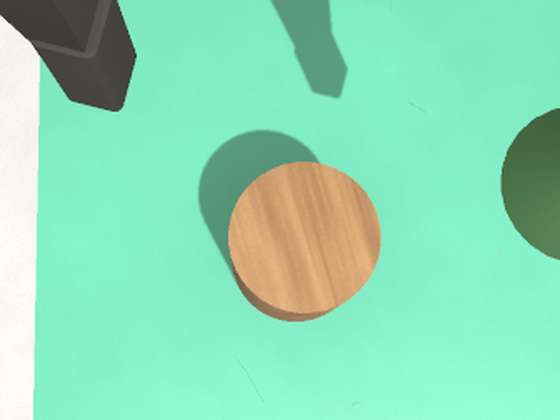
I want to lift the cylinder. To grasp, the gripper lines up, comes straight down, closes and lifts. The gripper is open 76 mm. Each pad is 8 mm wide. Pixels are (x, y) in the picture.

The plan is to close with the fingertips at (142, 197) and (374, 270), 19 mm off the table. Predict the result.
It's held firmly, and lifts cleanly.
